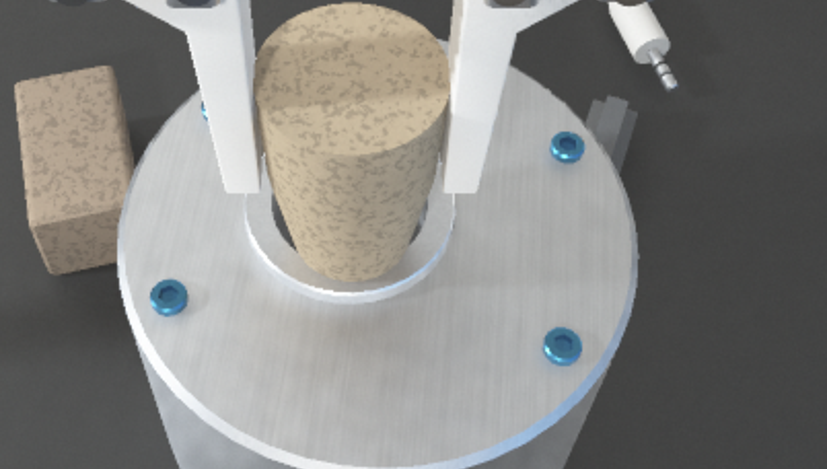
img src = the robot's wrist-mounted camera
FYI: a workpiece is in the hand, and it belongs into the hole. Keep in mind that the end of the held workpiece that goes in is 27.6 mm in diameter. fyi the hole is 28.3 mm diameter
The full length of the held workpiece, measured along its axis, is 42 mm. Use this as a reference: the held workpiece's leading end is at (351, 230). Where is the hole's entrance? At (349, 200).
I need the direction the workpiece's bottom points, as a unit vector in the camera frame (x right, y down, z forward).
[0.00, 0.61, 0.80]

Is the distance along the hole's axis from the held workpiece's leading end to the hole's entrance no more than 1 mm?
Yes

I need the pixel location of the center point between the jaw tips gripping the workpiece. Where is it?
(351, 163)

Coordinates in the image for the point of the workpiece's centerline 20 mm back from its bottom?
(351, 164)

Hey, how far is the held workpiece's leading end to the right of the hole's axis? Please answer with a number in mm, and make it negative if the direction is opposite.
0.4

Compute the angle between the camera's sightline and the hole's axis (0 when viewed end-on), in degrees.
33.0

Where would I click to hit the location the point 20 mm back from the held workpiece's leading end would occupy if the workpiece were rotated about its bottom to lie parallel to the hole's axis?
(352, 166)

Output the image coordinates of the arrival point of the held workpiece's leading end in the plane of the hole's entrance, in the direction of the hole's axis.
(351, 231)

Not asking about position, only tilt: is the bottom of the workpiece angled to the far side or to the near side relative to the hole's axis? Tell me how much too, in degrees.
1.0 degrees to the near side

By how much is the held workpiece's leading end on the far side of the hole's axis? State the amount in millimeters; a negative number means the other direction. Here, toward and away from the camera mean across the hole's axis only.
-6.5

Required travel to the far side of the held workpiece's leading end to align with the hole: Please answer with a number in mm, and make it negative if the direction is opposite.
6.5
